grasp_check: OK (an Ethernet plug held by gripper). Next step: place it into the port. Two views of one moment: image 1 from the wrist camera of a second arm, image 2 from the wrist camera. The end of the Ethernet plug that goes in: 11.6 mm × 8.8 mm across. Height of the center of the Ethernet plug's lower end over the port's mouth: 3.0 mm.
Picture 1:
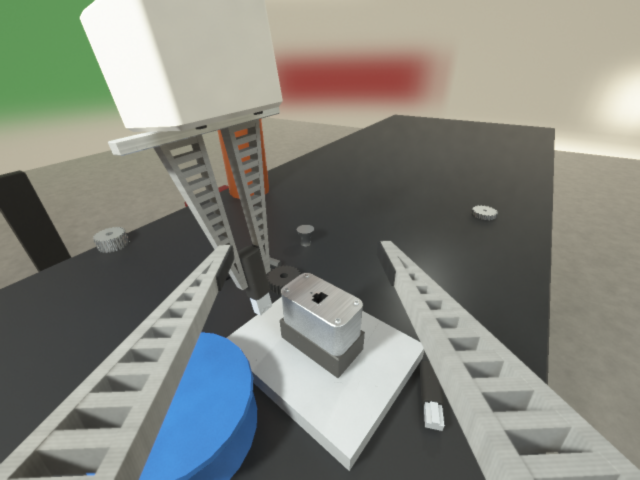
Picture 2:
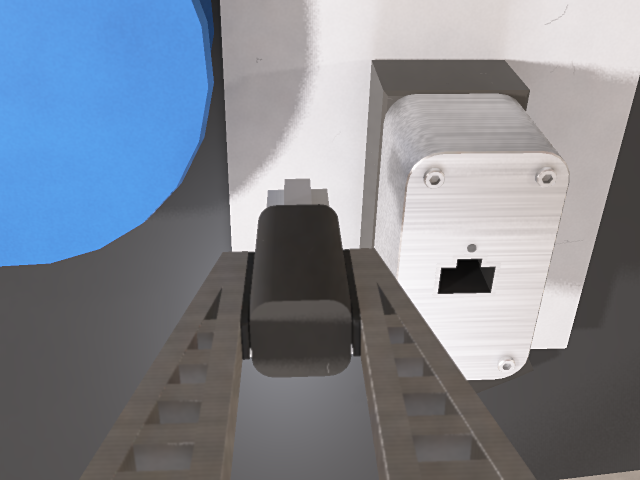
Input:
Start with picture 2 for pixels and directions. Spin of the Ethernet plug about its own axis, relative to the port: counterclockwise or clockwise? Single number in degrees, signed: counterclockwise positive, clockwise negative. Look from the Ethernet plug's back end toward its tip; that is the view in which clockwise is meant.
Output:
2
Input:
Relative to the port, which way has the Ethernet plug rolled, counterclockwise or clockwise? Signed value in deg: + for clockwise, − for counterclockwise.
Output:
-2
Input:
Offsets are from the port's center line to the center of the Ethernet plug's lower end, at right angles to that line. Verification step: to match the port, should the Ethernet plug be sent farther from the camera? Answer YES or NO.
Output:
YES
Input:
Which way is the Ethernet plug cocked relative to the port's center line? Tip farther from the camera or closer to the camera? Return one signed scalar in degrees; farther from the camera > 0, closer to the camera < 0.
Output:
8
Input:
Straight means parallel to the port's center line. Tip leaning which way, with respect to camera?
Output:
Away from the camera.
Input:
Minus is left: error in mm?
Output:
-29.7 mm
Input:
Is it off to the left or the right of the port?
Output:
left
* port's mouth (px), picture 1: (319, 297)
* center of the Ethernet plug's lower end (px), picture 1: (263, 309)
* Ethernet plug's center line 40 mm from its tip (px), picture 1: (250, 263)
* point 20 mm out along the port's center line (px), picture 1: (319, 277)
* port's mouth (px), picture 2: (466, 280)
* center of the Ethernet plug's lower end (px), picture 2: (297, 204)
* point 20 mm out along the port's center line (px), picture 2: (490, 339)
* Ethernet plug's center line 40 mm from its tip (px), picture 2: (300, 307)
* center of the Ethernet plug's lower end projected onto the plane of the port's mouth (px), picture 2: (297, 197)
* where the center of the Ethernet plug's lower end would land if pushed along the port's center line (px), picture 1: (264, 312)
